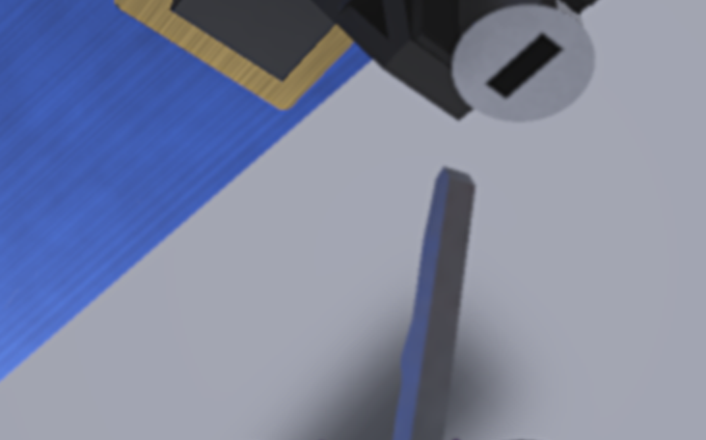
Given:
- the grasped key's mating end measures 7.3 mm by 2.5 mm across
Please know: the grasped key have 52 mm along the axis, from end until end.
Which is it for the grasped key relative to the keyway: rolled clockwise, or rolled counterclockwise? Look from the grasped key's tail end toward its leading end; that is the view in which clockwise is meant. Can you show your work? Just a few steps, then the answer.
Across its leading end, its midline runs from (439, 172) to (464, 180)
Matched to the keyway, that would run from (442, 170) to (462, 182)
So it's rolled about 21° counterclockwise
So: counterclockwise

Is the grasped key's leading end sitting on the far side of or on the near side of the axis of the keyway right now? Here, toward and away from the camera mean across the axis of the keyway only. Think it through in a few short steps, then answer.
Leading end at (452, 176), keyway at (523, 66)
Gap along the axis ≈ 8.8 mm
Pushed straight in, it lands at (450, 115)
Its miss has a component of 42.8 px to the far side
Scale that way ≈ 8.4 px/mm
Offset = 42.8 / 8.4 = 5.1 mm
So: far side

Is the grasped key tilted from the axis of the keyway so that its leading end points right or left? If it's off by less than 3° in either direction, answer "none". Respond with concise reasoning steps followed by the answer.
Leading end at (452, 176)
20 mm back along its center line: (423, 372)
If it were straight, that would be at (457, 351)
The difference has a component of 37.0 px left
At about 12.6 px/mm, that's 37.0 / 12.6 = 2.9 mm
Its tail end leans asin(2.9 / 20) = 8° that way, so its leading end points right
So: right

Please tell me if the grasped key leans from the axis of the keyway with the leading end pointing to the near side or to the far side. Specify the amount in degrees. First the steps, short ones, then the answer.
Leading end at (452, 176)
20 mm back along its center line: (423, 372)
If it were straight, that would be at (457, 351)
The difference has a component of 23.9 px to the far side
At about 7.61 px/mm, that's 23.9 / 7.61 = 3.1 mm
Its tail end leans asin(3.1 / 20) = 9° that way, so its leading end points to the near side
So: 9° to the near side
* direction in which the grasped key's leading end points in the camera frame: [0.13, -0.84, 0.53]
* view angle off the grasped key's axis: 53°
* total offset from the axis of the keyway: 8.8 mm
